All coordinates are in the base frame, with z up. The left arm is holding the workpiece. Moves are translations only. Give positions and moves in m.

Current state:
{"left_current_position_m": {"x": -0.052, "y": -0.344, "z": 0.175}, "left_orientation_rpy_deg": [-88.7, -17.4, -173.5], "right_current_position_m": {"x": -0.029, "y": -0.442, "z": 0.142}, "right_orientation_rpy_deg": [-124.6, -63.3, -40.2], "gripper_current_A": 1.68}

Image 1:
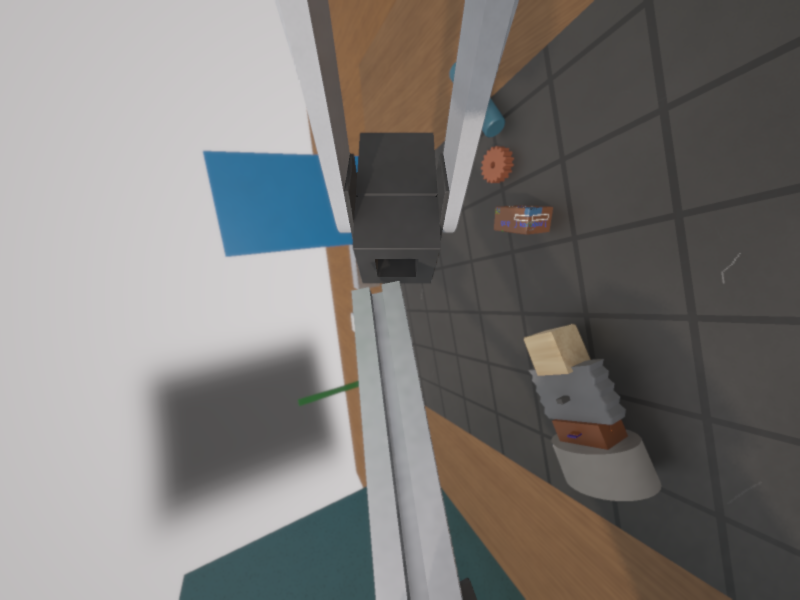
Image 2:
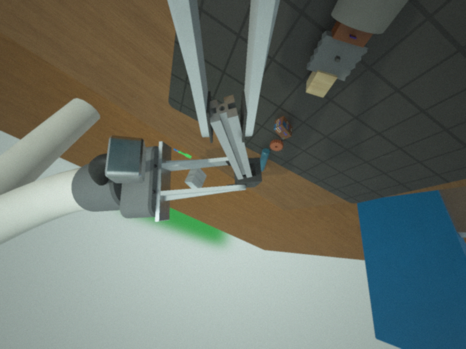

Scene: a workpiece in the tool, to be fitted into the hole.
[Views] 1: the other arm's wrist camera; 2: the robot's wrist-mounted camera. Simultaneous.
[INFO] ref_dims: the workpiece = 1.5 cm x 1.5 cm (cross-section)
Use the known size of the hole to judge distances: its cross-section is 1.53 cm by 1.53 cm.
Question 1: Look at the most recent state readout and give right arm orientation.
[-124.6, -63.3, -40.2]

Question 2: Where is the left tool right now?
{"x": -0.052, "y": -0.344, "z": 0.175}
